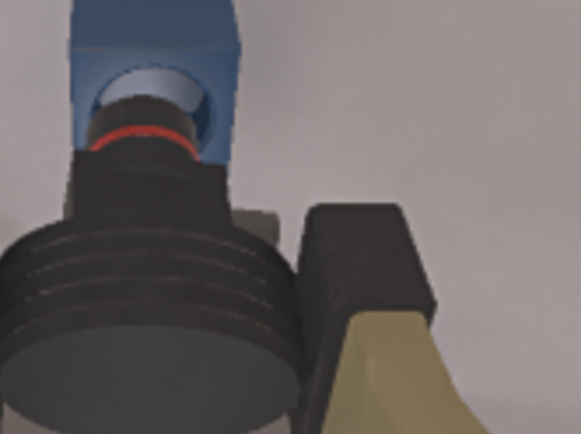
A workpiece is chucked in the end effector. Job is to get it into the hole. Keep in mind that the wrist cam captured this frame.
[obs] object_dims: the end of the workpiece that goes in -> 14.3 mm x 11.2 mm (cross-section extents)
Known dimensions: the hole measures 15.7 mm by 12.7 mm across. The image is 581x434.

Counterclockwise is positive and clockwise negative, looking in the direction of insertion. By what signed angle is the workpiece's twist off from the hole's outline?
-9.0°

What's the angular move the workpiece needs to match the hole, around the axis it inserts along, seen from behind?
9.0 degrees counterclockwise

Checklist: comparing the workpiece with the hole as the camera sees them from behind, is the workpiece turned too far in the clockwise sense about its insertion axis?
Yes

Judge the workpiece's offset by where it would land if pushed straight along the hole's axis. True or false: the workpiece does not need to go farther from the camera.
False

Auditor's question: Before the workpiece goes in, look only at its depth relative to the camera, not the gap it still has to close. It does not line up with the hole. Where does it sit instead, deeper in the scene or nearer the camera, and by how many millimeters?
Nearer the camera, 3 mm

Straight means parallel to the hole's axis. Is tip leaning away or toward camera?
toward

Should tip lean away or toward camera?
away

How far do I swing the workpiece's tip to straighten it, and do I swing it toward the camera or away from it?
8.2°, away from the camera

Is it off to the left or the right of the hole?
left

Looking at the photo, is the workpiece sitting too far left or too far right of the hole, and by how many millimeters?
Too far left, 2 mm
